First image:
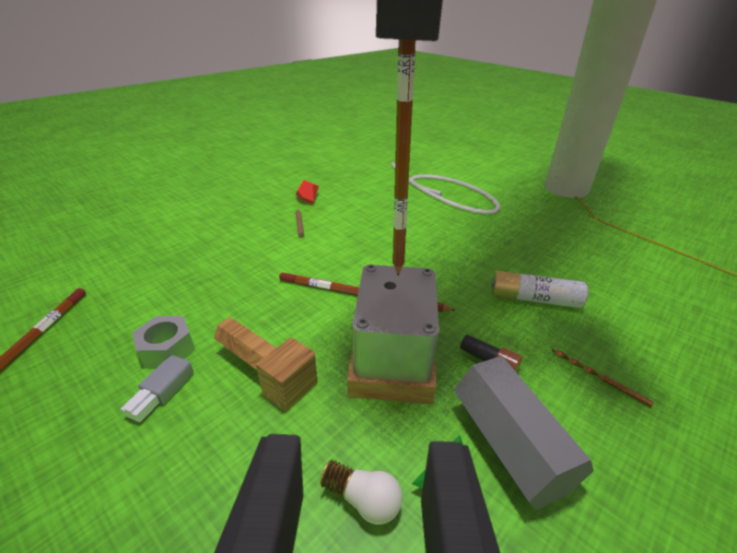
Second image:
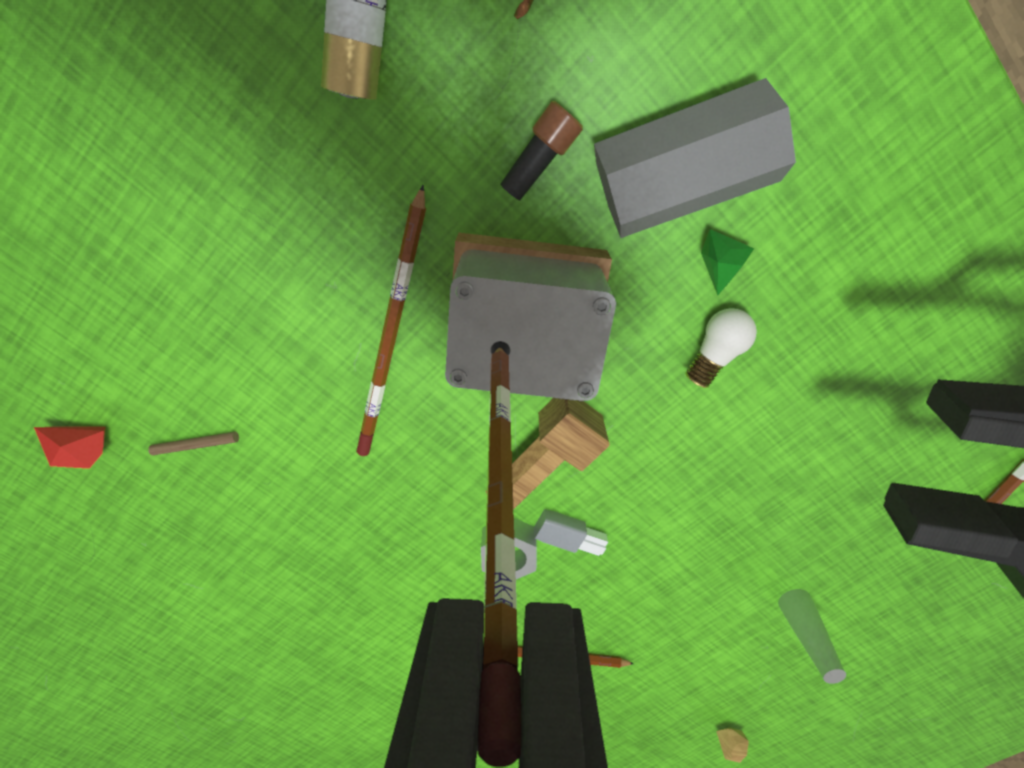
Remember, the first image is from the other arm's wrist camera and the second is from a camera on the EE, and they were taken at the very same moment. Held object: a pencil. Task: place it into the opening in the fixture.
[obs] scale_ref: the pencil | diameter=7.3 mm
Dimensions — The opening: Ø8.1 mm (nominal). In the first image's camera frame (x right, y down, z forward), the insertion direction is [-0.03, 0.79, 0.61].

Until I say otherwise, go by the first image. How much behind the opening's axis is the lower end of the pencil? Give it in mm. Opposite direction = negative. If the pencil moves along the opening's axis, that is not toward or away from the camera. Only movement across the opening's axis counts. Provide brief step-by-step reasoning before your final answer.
The first image: leading end at (398, 275), opening at (390, 285)
The second image: leading end at (499, 348), opening at (500, 350)
Let g be the gap along the axis, d the offset away from the first image's camera, and s the offset to the right in the first image
s ≈ 4.5 mm
In the first image it looks 6.4 mm out along the axis: 0.79 g + 0.61 d - 0.01 s = 6.4
In the second image it looks -0.3 mm across the axis (right is positive): -1.0 d + 0.03 s = -0.3
Solving: g = 7.8 mm, d = 0.4 mm
So: +0.4
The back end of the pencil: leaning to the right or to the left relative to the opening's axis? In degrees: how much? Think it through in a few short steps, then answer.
Leading end at (398, 275)
50 mm back along its center line: (400, 202)
If it were straight, that would be at (403, 201)
The difference has a component of 2.7 px to the left
At about 1.86 px/mm, that's 2.7 / 1.86 = 1.5 mm
Its back end leans asin(1.5 / 50) = 2° that way, so its leading end points to the right
So: 2 deg left
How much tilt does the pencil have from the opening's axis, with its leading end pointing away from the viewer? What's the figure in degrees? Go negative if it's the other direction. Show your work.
If it were straight, the pencil would be seen about 54° from end-on
It's seen about 52° from end-on
Its back end leans 54 - 52 = 2° toward the viewer, so its leading end points away from the viewer
So: +2
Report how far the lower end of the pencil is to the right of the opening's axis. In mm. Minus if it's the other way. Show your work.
Leading end at (398, 275), opening at (390, 285)
Gap along the axis ≈ 7.8 mm
Pushed straight in, it lands at (397, 285)
Its miss has a component of 7.1 px to the right
Scale that way ≈ 1.6 px/mm
Offset = 7.1 / 1.6 = 4.4 mm
So: +4.4
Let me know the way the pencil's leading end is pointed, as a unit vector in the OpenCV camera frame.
[0.00, 0.77, 0.64]
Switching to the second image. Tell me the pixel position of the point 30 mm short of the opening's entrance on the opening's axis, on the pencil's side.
(497, 385)
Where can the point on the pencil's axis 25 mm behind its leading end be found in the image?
(499, 379)
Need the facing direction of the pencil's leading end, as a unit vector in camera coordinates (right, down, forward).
[-0.03, -0.49, 0.87]
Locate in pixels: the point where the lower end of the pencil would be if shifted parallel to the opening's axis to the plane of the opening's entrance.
(500, 340)
